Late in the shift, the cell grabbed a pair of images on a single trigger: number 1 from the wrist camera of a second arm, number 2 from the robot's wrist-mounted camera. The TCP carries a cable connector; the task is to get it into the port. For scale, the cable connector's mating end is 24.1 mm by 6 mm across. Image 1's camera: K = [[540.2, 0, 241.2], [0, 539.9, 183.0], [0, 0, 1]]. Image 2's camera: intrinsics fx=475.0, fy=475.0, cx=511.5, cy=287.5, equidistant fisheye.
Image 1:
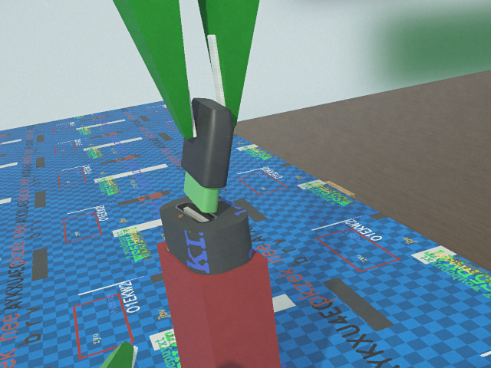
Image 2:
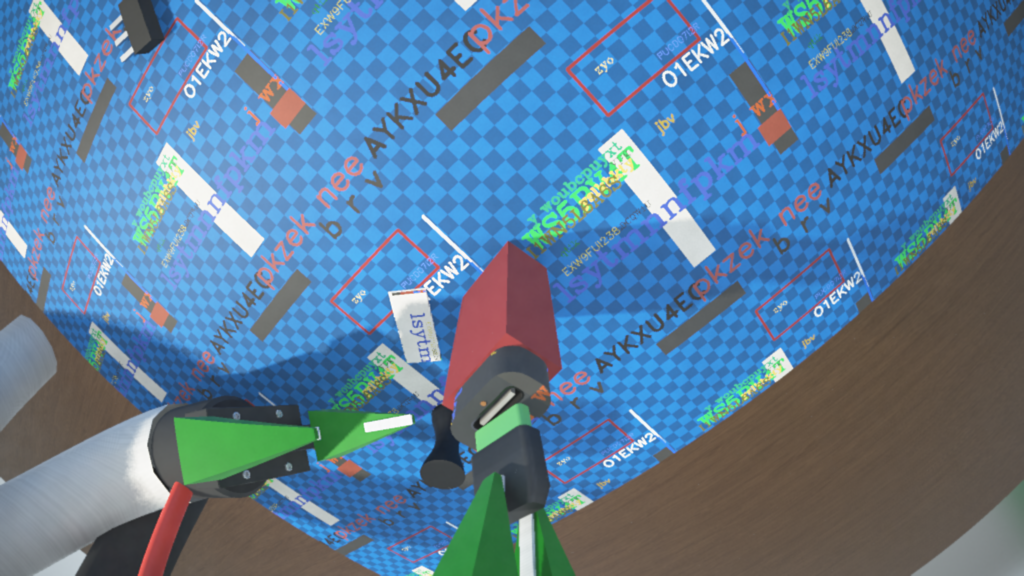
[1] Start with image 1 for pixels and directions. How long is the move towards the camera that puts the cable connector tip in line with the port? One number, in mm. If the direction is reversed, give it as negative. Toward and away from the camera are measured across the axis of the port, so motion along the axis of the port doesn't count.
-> 0.5
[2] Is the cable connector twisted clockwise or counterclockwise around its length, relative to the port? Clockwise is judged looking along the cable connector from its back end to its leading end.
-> Clockwise
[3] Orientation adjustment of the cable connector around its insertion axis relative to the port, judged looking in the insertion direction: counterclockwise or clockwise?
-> counterclockwise
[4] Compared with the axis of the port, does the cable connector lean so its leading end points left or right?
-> Left
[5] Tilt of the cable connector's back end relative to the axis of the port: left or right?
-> Right
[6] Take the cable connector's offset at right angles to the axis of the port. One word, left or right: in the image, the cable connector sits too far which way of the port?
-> right
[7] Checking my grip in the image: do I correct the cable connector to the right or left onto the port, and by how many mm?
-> Left, 2.2 mm
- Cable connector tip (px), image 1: (199, 201)
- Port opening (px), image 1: (195, 211)
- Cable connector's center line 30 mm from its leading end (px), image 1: (208, 123)
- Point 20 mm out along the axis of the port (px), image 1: (186, 161)
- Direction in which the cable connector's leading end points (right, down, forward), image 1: [-0.14, 0.94, 0.30]
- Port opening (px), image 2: (496, 410)
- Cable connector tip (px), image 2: (501, 420)
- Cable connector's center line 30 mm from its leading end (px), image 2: (511, 496)
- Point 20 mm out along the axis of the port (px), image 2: (495, 450)
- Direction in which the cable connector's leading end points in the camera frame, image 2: [-0.12, -0.64, 0.76]
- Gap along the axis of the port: 3.7 mm
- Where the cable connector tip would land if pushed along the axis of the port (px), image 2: (501, 414)
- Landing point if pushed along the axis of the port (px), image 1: (200, 210)
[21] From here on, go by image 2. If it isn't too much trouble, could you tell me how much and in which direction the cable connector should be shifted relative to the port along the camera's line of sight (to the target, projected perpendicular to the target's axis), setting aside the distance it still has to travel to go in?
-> 1.5 mm toward the camera
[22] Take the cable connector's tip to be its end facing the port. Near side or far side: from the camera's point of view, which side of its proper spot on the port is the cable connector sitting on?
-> Far side
